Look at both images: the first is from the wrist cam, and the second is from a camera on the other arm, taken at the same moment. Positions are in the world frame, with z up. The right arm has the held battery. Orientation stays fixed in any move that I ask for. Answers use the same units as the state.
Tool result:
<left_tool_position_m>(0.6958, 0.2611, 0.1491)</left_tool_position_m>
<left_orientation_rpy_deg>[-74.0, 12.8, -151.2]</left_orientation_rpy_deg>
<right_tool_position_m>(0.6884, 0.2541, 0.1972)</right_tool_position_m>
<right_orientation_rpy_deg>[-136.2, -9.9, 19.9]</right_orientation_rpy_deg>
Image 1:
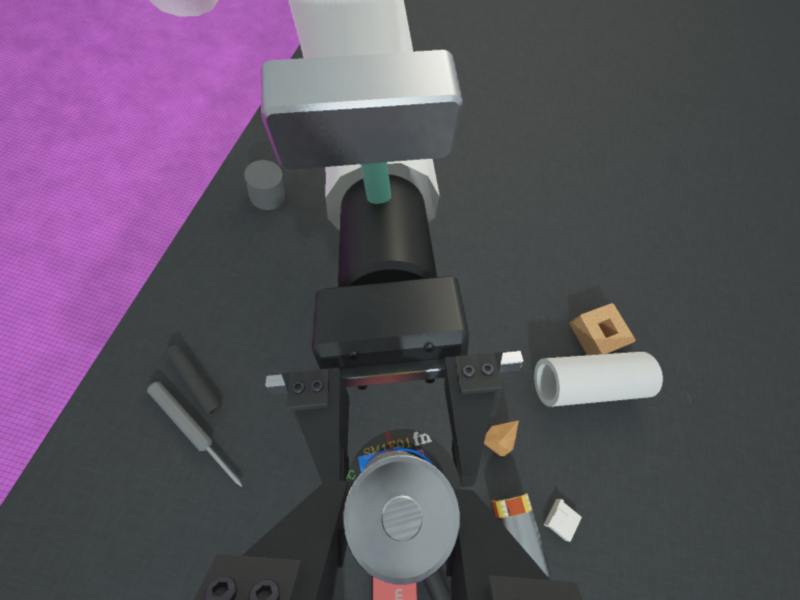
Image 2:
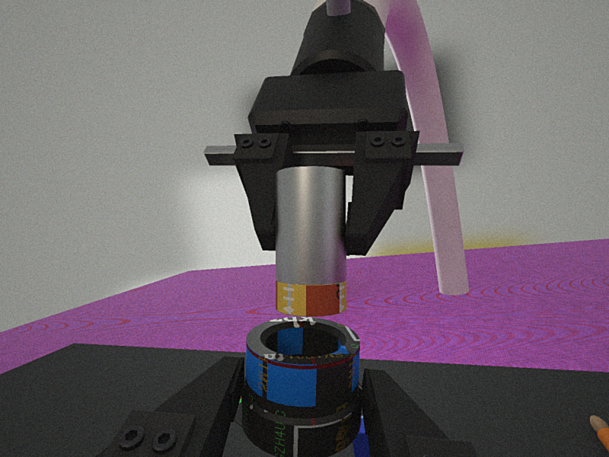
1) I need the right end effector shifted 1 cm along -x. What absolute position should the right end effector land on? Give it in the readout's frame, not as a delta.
(0.6784, 0.2541, 0.1972)
